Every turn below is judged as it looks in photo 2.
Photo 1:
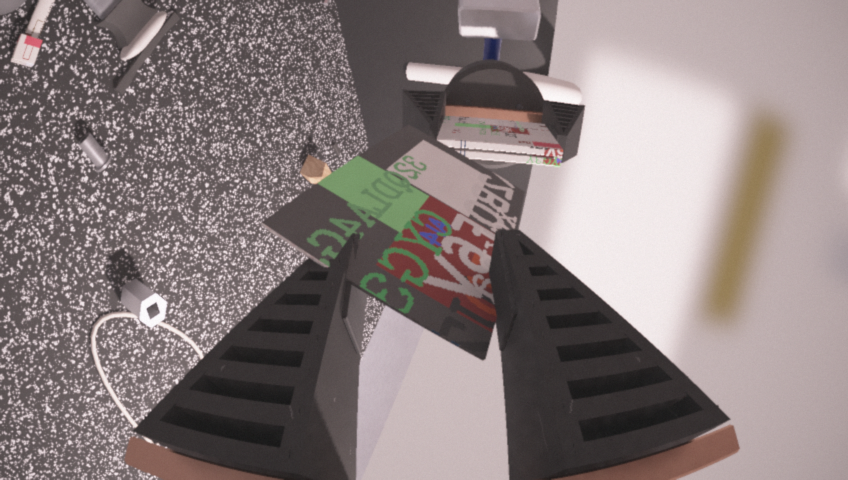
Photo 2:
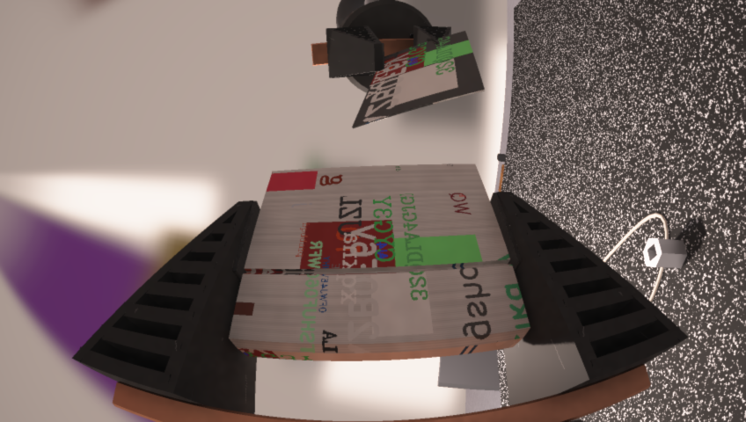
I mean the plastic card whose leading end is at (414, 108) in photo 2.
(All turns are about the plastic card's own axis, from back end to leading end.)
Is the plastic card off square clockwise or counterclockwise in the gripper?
counterclockwise
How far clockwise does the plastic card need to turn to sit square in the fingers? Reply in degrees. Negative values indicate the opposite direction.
26
